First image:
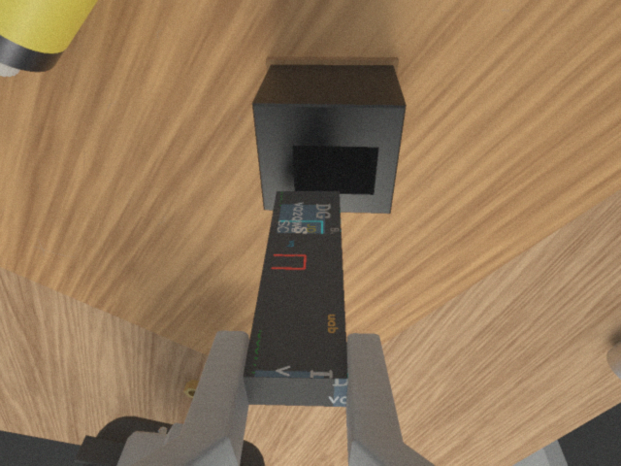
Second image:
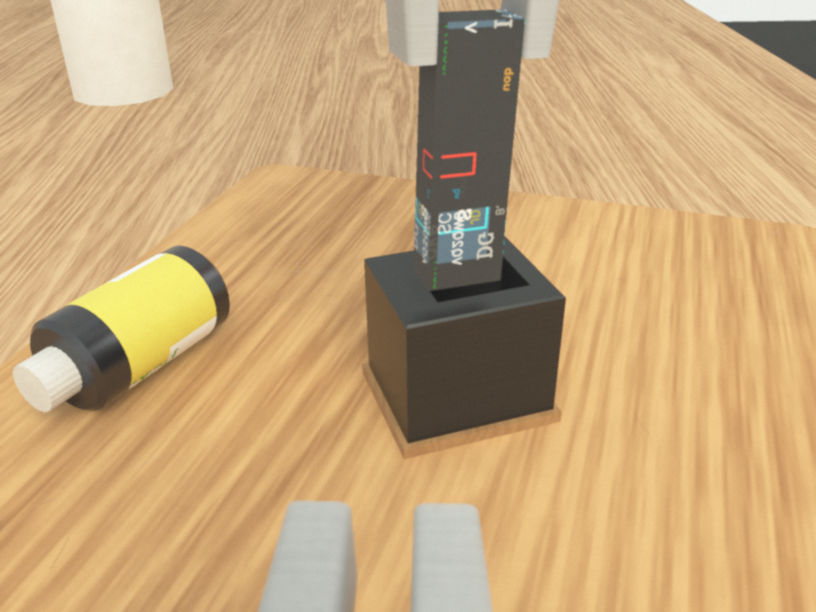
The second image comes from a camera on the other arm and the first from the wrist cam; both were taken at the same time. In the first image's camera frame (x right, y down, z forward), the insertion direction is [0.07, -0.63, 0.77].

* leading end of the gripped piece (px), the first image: [308, 205]
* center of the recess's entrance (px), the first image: [334, 171]
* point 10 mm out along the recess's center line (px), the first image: [334, 185]
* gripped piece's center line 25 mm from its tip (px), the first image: [305, 249]
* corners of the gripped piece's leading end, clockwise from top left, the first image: [276, 190], [339, 191], [338, 218], [278, 217]
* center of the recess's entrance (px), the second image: [472, 278]
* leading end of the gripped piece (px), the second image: [456, 275]
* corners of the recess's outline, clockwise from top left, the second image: [415, 271], [503, 256], [530, 285], [437, 302]
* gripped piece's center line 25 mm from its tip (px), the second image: [461, 197]
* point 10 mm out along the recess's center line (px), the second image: [473, 250]
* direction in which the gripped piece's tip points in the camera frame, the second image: [-0.02, 0.86, 0.52]
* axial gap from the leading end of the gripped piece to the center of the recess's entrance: 8.0 mm
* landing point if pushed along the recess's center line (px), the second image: [455, 299]
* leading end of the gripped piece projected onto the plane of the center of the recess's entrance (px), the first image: [309, 193]
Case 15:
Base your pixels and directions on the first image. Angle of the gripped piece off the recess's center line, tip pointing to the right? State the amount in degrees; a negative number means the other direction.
-2.0
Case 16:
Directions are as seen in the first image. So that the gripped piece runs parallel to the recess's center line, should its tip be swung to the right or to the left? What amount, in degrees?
2.0° right
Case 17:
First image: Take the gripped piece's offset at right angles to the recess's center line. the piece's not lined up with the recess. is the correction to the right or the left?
to the right
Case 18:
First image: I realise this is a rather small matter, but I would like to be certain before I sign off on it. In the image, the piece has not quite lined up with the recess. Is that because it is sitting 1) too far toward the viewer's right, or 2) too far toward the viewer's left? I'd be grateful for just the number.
2
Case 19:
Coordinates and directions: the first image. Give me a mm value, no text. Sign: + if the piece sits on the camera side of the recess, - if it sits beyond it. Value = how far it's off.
-10.6
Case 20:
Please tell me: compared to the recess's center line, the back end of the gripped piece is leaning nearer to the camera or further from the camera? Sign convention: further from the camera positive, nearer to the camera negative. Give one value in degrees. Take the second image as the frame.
0.9
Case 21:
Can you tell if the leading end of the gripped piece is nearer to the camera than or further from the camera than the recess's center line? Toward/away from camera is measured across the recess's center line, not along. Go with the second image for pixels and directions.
nearer
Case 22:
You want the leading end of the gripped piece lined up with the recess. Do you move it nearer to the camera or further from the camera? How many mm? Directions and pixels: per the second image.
12.9 mm further
